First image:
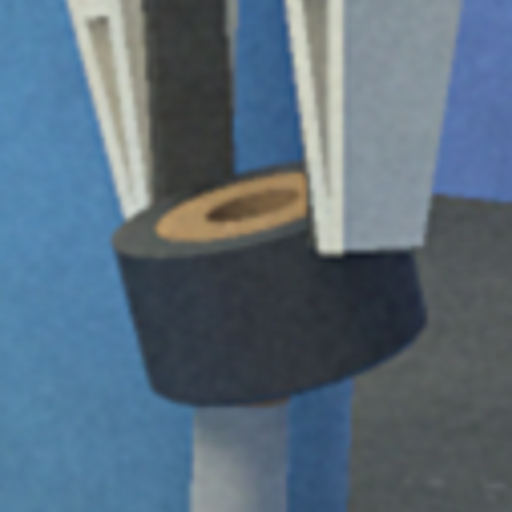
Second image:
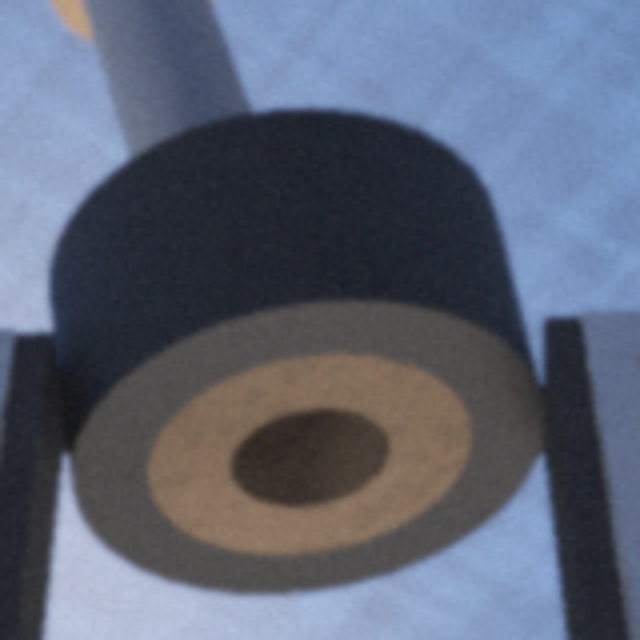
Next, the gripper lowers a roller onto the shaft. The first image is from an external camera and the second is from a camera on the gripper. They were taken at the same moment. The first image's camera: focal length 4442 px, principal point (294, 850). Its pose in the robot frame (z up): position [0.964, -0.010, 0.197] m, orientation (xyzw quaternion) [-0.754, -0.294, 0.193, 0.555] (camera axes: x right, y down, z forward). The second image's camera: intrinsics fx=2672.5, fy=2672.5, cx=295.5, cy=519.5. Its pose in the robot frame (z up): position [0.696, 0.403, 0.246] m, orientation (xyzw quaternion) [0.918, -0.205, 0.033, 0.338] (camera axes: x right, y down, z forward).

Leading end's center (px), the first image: (289, 356)
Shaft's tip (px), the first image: (242, 397)
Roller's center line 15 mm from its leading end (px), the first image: (253, 209)
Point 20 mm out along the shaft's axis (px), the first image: (249, 191)
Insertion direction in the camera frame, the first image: [-0.04, 0.95, 0.31]
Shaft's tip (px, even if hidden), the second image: (242, 286)
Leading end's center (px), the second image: (273, 260)
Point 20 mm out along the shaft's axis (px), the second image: (306, 474)
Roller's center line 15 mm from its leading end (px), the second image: (309, 454)
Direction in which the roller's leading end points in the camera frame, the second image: [-0.14, -0.81, 0.58]
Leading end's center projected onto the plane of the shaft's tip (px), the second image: (261, 226)
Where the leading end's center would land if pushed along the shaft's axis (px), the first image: (288, 397)
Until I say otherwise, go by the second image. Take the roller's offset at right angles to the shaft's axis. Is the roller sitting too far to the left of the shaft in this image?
No
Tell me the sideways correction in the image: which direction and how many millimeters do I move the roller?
Left, 2.4 mm
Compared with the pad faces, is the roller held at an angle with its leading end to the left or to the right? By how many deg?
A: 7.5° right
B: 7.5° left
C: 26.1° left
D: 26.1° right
B
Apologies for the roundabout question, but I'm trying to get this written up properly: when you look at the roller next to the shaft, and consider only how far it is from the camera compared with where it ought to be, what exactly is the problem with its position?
It's too close to the camera
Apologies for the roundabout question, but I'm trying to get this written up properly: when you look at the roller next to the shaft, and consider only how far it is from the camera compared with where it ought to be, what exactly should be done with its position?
Move it farther from the camera
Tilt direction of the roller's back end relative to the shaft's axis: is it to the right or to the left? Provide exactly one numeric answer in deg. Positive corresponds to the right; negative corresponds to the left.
-7.0
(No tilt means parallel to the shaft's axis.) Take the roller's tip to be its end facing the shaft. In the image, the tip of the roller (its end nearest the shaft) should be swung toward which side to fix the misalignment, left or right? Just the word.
left
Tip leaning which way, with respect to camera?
Toward the camera.
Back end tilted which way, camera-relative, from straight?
Away from the camera.
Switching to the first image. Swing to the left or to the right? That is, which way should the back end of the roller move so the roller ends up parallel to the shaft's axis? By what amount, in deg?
Right, 15.5°
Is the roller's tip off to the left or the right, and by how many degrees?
The right, 15.5°
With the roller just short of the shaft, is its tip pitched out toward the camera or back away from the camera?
Back away from the camera
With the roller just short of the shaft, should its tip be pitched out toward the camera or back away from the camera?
Out toward the camera
